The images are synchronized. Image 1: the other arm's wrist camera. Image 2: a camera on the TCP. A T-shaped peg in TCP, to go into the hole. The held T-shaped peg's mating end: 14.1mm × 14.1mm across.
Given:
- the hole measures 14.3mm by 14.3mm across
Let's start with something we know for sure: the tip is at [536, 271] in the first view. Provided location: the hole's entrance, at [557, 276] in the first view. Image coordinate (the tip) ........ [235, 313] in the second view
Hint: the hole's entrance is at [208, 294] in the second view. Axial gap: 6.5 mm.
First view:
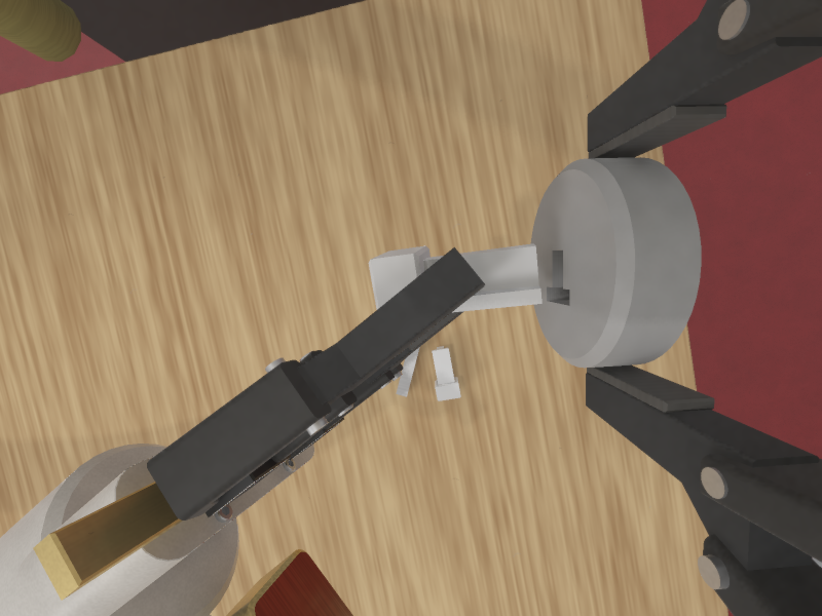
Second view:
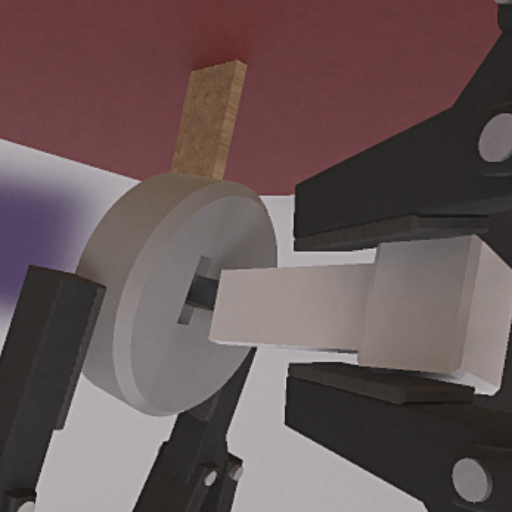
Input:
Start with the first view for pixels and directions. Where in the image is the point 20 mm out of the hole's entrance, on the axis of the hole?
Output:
[484, 279]
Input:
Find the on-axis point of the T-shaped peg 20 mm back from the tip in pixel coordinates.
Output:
[461, 280]
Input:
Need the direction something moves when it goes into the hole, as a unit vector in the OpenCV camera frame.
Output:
[1.00, -0.05, 0.06]
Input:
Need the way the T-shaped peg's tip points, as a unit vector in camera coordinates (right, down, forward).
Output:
[0.97, -0.10, -0.23]
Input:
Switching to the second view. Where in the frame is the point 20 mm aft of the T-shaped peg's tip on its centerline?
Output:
[334, 315]
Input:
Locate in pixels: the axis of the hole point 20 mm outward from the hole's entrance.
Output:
[297, 325]
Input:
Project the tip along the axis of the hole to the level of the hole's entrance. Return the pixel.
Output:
[209, 304]
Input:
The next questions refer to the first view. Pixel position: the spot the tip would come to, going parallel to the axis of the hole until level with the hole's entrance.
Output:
[560, 270]
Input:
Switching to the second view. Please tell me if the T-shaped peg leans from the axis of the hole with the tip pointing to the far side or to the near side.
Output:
far side
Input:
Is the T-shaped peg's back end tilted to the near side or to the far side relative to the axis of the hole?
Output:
near side
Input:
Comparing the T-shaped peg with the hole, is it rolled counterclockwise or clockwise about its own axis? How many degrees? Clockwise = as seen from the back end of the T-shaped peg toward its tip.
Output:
clockwise, 7°
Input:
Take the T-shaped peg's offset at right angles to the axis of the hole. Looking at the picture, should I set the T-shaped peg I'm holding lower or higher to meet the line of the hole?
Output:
higher
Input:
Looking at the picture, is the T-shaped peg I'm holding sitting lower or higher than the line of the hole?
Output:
lower
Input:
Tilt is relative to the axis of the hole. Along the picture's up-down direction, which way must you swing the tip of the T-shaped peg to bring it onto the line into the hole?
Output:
Upward
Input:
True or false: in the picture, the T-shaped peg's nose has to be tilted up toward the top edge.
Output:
True
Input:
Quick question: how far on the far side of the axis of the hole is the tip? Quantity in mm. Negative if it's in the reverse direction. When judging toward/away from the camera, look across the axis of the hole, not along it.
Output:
1.9
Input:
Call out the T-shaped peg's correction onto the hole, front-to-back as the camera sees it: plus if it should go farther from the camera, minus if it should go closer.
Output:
-1.9 mm
